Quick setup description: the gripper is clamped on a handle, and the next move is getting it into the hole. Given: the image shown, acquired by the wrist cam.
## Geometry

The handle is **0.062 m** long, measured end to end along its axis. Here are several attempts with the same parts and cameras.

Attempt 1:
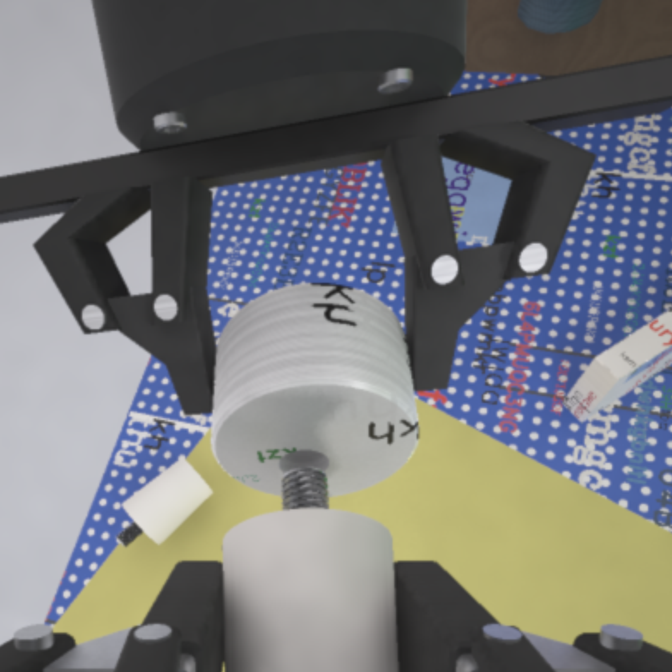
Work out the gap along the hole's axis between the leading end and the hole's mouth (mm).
3.3 mm

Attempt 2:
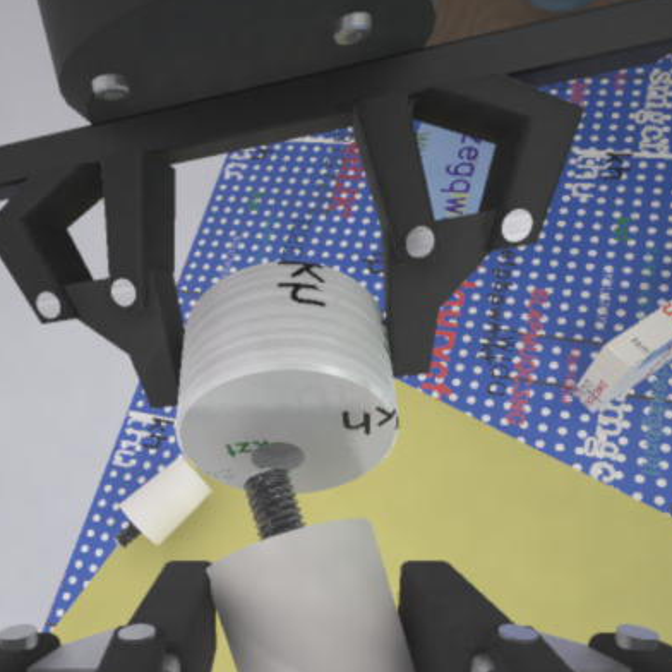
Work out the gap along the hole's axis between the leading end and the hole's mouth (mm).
3.3 mm

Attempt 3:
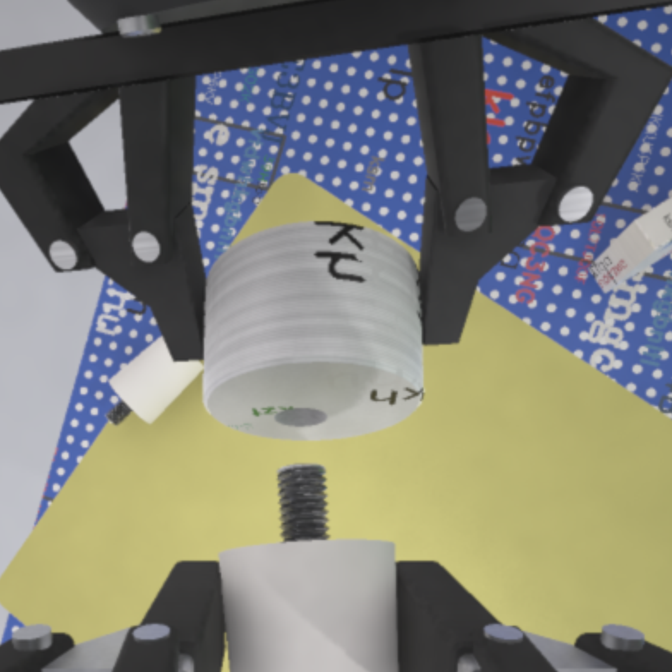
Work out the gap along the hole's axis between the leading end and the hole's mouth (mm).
11.7 mm

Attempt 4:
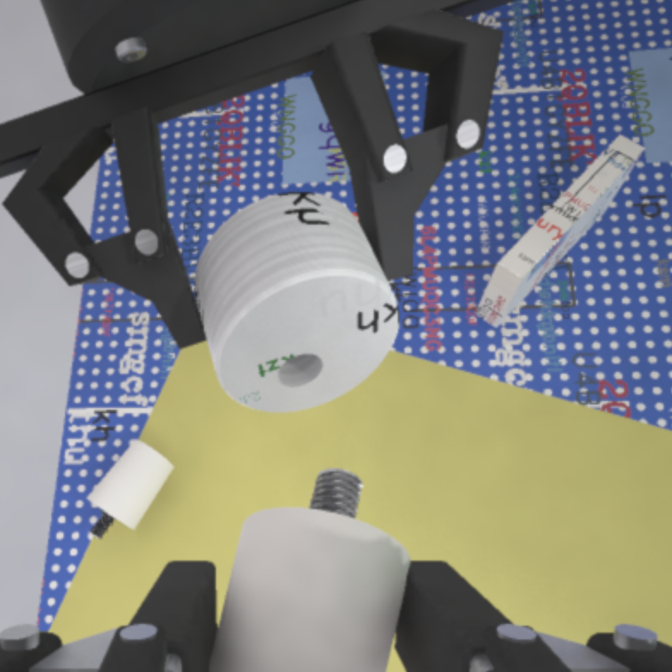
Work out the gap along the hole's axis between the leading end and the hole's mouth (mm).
29.7 mm

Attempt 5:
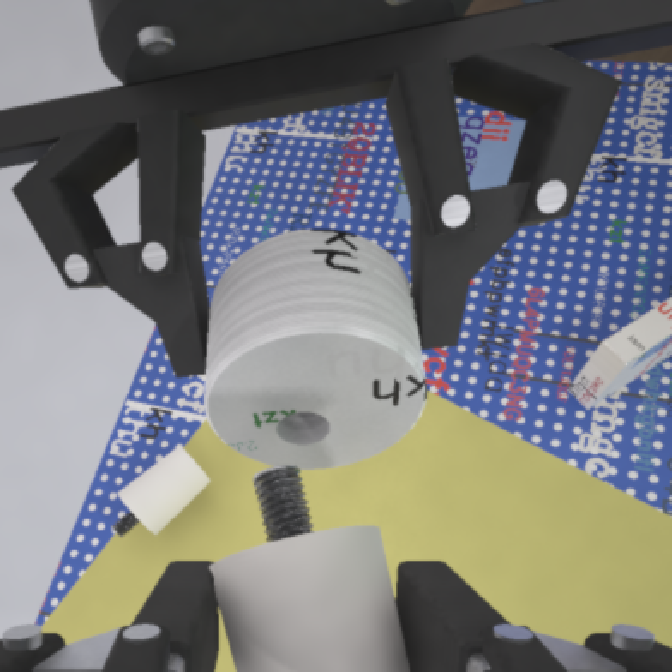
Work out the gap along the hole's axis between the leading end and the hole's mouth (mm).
8.6 mm

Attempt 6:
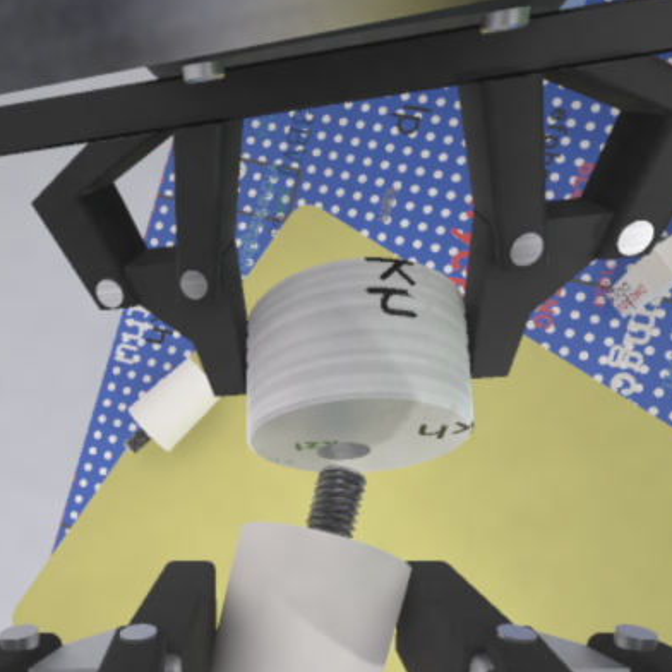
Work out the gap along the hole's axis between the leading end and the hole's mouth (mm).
4.9 mm

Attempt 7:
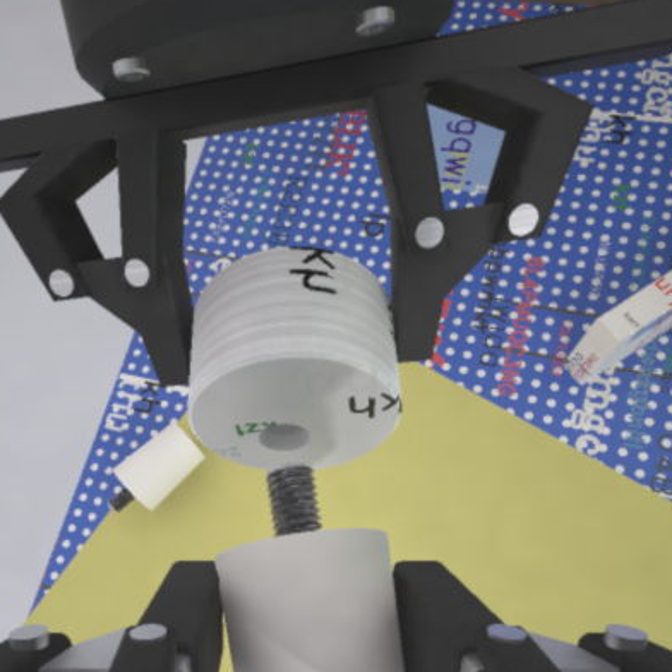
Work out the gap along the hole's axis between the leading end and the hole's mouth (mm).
8.7 mm

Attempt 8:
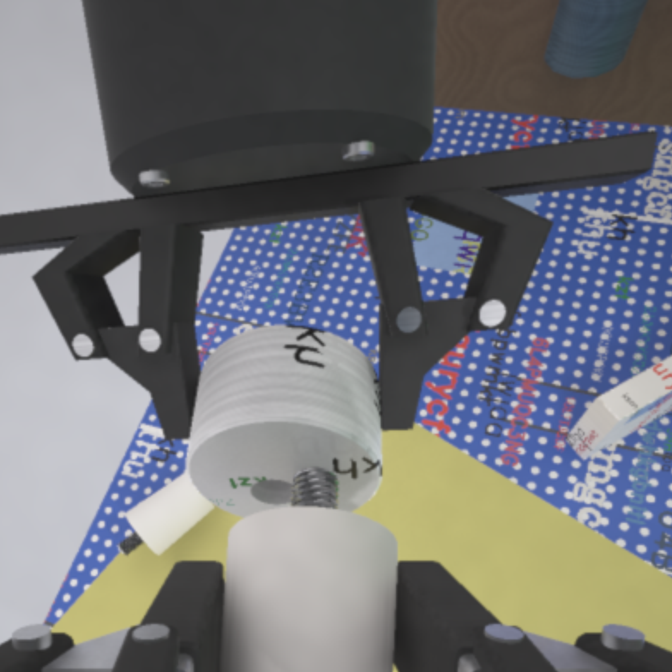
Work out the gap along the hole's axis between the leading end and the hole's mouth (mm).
0.3 mm
